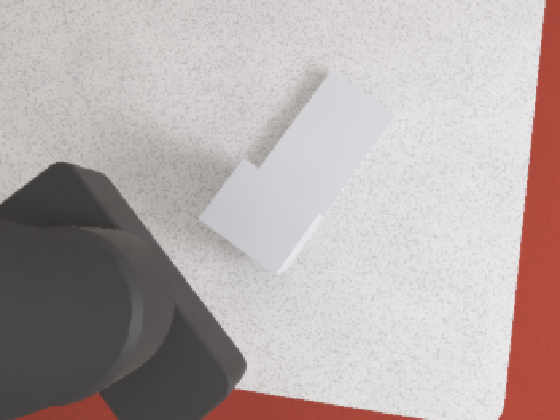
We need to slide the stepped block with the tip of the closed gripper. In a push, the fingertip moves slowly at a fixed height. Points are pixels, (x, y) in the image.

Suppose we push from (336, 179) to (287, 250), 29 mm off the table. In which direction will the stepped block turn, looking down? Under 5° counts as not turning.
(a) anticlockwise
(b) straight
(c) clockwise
c
